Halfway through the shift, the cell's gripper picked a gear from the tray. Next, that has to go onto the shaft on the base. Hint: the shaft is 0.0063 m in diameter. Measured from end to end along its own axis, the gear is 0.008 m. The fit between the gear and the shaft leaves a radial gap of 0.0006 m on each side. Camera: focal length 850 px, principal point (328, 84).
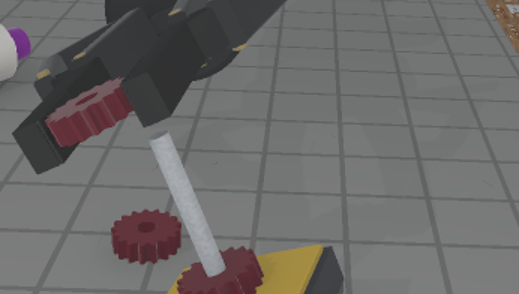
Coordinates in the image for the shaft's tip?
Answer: (158, 135)
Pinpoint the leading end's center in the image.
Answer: (100, 122)
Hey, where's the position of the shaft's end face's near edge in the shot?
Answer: (159, 137)
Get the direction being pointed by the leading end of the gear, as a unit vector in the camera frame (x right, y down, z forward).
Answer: [0.42, 0.86, 0.28]
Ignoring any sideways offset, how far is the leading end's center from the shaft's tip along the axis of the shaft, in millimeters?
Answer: 10.0 mm
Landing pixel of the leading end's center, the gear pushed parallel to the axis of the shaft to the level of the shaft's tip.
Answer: (114, 153)
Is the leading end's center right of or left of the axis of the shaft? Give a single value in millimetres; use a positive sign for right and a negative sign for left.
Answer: -13.6
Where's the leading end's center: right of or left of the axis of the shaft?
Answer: left
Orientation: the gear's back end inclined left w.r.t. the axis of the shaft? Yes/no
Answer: yes
